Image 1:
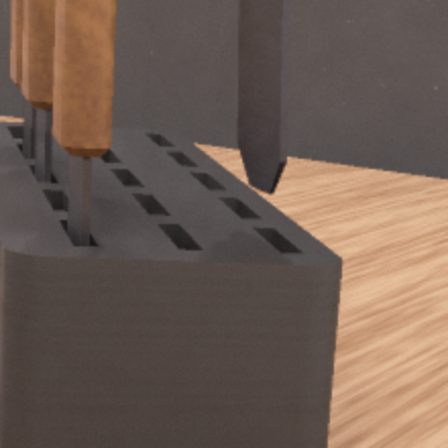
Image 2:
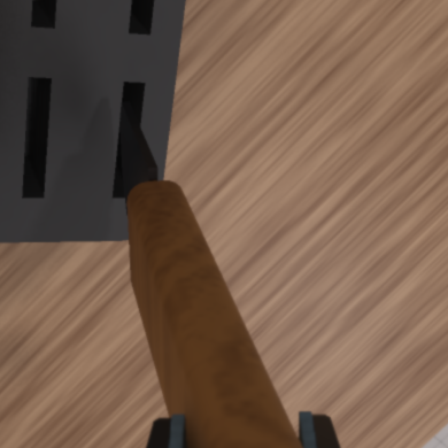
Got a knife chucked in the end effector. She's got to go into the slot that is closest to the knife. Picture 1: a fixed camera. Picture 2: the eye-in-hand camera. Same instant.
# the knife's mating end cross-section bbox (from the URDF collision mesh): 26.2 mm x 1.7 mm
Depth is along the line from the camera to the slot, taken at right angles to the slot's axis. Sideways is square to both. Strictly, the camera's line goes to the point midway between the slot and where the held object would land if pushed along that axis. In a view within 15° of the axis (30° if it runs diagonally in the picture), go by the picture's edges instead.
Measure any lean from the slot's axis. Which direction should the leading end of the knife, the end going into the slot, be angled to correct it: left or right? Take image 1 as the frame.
left
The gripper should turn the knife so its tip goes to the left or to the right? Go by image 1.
So the tip goes to the left.
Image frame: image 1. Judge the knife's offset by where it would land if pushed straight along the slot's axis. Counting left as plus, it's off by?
4.2 mm
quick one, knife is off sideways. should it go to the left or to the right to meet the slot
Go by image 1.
to the right
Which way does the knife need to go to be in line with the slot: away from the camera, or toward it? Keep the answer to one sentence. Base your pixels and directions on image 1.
It needs to go toward the camera.
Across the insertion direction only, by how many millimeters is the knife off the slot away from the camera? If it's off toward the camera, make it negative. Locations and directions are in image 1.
+2.3 mm
